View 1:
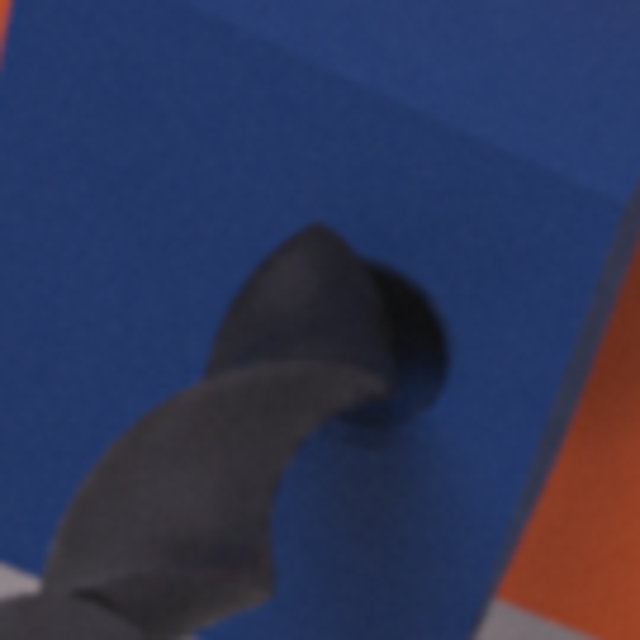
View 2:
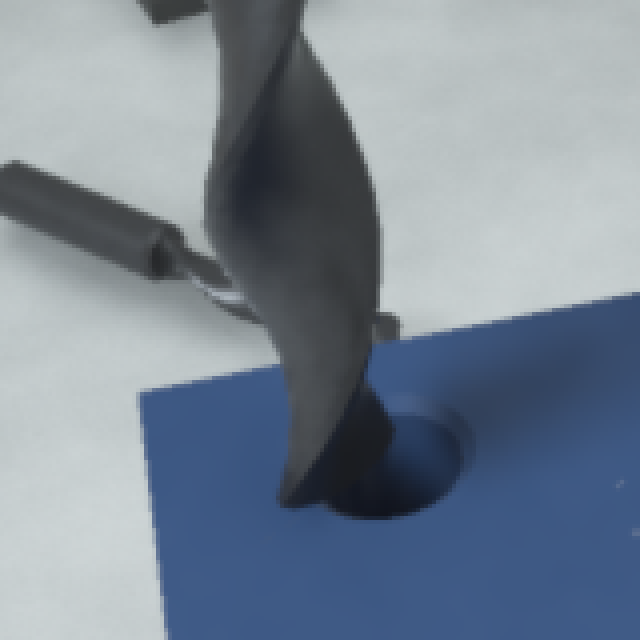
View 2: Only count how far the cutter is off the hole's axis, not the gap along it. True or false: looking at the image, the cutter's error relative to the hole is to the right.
False
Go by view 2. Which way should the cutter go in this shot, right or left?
It should go right.
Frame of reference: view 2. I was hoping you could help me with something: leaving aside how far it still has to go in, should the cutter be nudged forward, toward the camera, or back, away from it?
back
